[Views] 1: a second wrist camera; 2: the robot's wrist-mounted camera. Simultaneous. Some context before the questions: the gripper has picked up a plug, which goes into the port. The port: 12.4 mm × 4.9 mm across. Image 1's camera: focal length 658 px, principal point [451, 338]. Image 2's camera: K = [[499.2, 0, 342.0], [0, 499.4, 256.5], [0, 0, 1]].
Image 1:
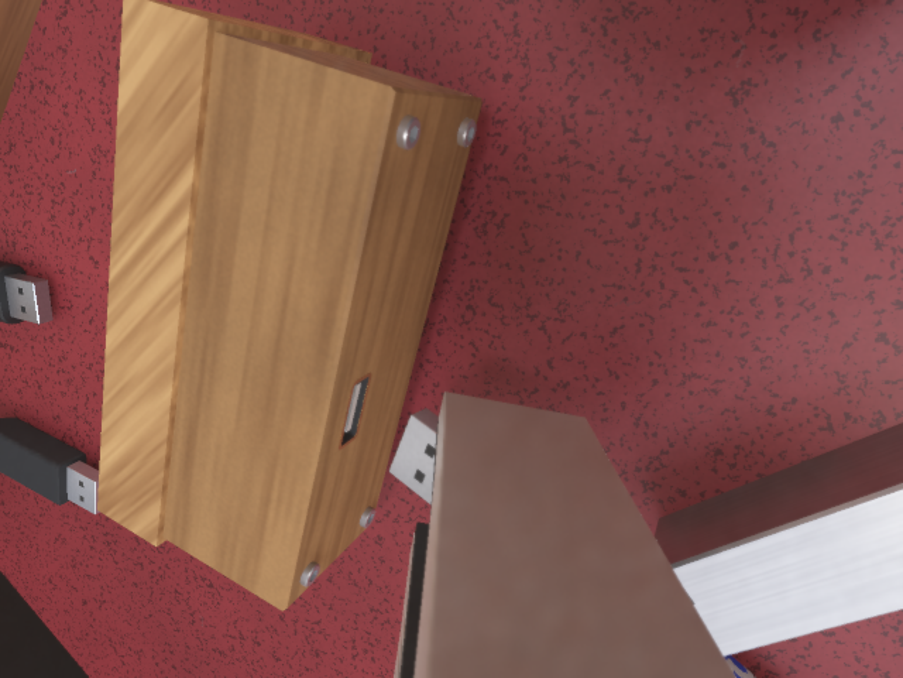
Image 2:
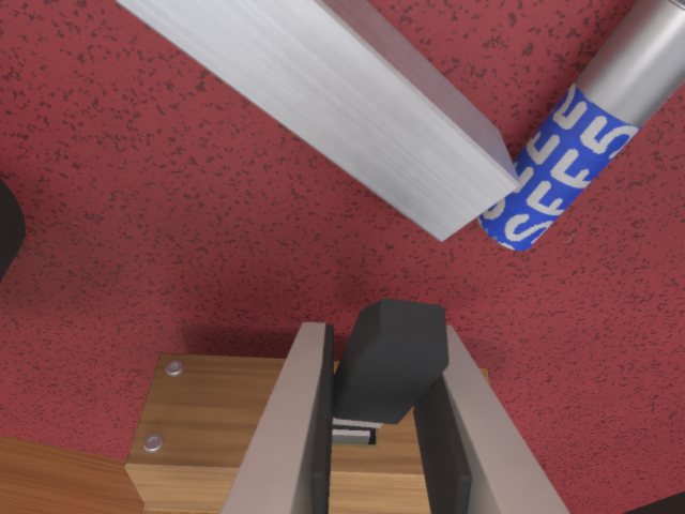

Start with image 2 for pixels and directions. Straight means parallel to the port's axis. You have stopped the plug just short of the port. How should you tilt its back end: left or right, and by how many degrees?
Left, 7°
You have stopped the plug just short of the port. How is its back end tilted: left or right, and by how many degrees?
Right, 7°
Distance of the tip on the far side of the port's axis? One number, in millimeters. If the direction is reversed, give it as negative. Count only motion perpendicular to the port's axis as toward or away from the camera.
-0.7
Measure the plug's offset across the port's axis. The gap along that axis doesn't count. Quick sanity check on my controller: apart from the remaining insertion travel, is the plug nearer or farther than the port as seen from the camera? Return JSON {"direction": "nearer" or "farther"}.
{"direction": "nearer"}
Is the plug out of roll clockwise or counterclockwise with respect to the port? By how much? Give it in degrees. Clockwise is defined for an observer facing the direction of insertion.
1° clockwise
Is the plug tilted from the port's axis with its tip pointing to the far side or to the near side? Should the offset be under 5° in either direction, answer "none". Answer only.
far side
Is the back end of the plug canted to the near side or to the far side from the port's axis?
near side
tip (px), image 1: [407, 439]
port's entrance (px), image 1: [354, 411]
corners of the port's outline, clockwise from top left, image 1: [354, 385], [369, 375], [355, 435], [340, 447]
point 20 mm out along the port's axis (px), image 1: [457, 461]
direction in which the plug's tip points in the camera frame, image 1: [-0.77, -0.50, 0.40]
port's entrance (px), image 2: [351, 434]
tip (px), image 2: [355, 416]
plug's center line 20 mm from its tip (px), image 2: [373, 386]
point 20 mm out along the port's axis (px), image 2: [359, 393]
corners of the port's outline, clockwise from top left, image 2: [327, 424], [375, 426], [376, 445], [326, 443]
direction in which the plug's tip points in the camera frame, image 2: [-0.17, 0.57, 0.81]
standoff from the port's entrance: 10.8 mm
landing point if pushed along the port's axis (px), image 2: [351, 437]
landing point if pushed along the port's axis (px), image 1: [352, 412]
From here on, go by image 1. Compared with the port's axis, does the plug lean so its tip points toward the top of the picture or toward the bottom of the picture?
up
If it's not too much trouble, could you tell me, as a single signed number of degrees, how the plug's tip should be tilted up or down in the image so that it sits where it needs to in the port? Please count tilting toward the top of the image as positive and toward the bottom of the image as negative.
-10°
